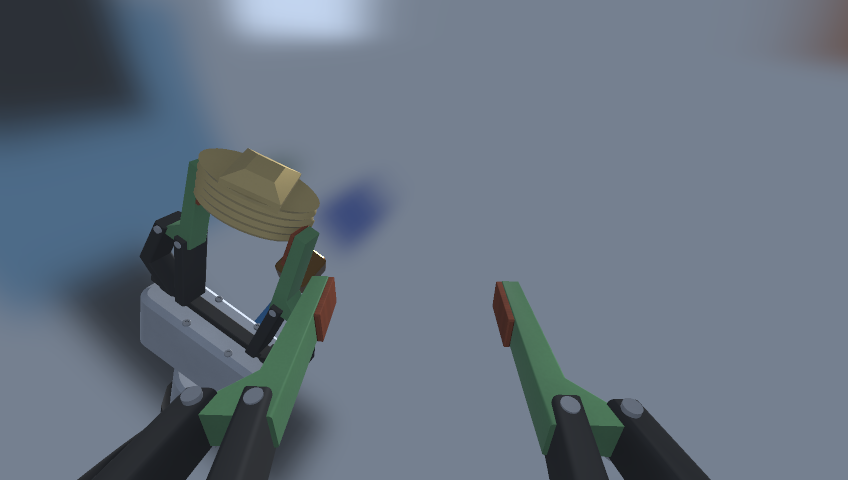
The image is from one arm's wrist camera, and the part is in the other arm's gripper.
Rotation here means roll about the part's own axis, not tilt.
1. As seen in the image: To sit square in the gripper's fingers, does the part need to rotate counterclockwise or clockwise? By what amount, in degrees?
19° clockwise
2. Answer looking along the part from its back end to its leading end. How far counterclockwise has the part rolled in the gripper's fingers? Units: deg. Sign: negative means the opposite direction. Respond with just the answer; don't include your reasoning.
-19
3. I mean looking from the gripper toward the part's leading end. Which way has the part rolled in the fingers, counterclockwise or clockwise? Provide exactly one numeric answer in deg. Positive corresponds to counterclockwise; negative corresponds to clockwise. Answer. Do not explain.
-19
